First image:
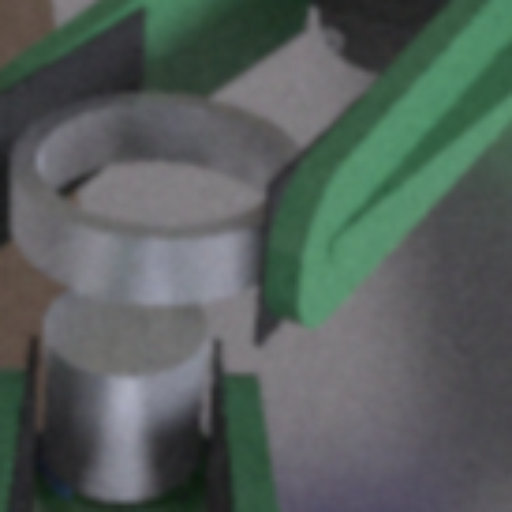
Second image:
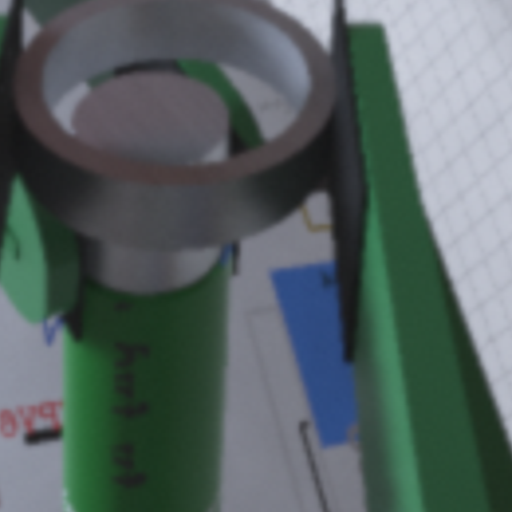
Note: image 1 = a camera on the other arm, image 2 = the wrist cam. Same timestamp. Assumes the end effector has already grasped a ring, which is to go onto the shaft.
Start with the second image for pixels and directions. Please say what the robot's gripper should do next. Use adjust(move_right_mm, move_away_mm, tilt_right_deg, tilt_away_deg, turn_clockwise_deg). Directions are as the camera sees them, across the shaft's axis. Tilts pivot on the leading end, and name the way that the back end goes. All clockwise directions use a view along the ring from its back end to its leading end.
adjust(-3.0, 13.0, -1, 1, 0)
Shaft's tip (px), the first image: (126, 324)
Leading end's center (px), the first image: (158, 221)
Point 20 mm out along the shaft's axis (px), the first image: (131, 188)
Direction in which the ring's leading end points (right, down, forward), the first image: [-0.06, 0.92, 0.39]
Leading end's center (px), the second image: (174, 138)
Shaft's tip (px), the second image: (150, 119)
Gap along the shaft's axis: 7.0 mm
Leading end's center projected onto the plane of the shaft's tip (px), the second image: (172, 185)
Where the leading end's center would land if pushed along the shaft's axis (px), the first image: (156, 265)
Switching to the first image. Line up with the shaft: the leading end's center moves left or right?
Left
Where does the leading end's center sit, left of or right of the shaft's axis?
Right
